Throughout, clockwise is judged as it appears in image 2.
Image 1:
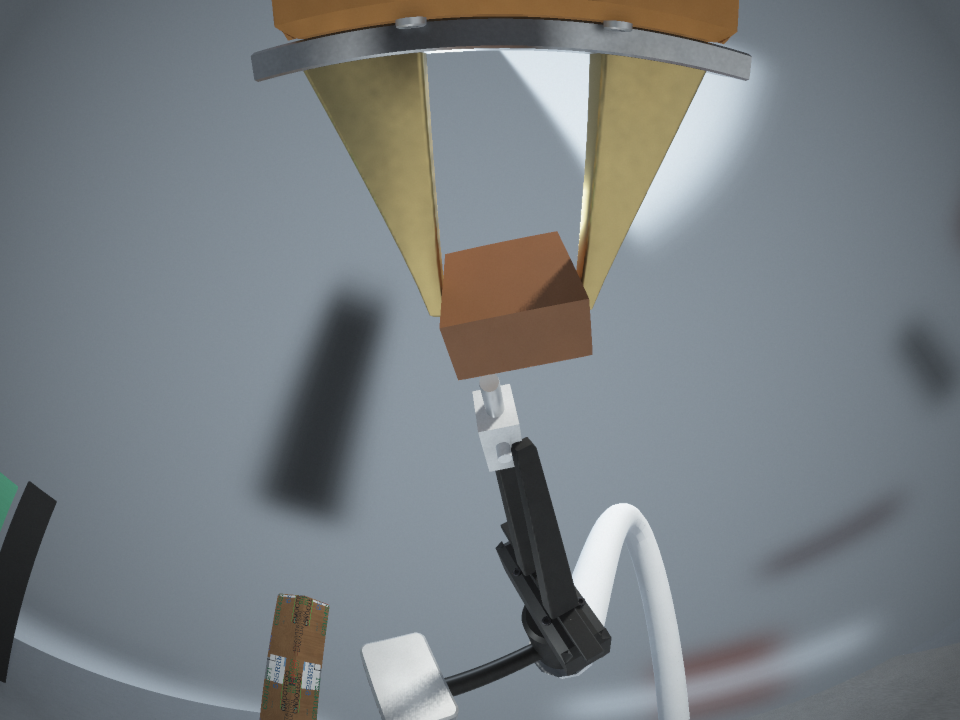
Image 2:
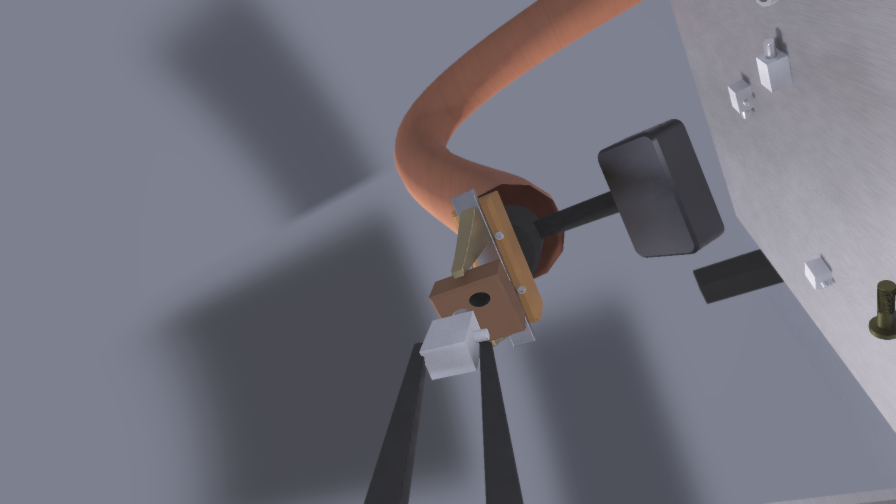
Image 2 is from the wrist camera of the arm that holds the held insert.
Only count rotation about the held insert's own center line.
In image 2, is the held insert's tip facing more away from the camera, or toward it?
Away
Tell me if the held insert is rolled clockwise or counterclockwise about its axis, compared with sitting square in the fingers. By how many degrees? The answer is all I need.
18° counterclockwise
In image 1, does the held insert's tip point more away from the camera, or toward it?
Toward
